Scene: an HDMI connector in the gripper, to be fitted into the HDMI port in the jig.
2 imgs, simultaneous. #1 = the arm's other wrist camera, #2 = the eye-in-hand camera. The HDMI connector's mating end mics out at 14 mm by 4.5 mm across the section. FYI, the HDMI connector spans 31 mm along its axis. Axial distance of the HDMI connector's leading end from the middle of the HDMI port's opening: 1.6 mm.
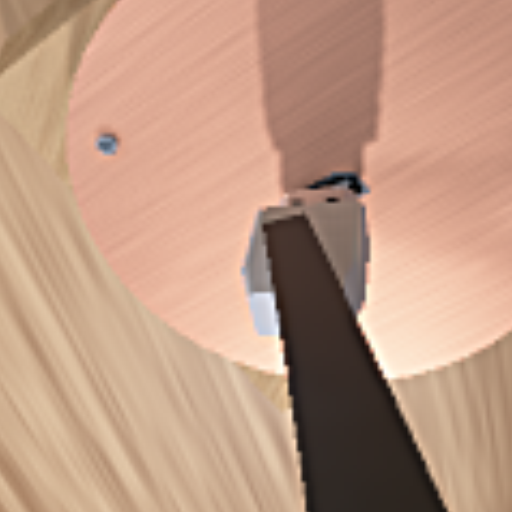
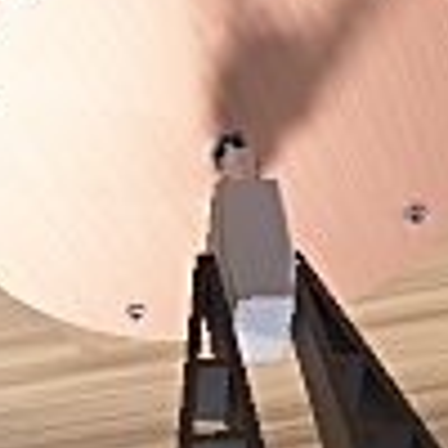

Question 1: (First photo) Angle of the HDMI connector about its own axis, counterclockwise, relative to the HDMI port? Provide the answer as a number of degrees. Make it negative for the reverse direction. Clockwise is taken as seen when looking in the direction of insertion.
-27
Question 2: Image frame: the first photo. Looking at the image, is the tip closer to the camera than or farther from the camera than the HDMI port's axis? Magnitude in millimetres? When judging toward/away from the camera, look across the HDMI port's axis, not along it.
1.0 mm closer
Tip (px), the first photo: (319, 198)
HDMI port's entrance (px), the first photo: (322, 199)
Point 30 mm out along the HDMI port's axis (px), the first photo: (303, 305)
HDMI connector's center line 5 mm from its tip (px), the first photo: (316, 214)
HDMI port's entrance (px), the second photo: (238, 169)
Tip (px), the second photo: (233, 177)
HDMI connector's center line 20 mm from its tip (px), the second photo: (250, 270)
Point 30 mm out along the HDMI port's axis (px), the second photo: (265, 312)
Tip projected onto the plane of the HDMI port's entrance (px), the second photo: (232, 170)
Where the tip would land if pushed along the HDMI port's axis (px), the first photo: (319, 193)
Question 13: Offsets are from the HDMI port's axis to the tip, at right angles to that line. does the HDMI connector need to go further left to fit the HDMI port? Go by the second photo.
no
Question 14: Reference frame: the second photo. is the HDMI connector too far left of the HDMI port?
yes
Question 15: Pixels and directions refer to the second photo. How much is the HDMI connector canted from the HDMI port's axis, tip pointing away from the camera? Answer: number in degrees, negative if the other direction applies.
0
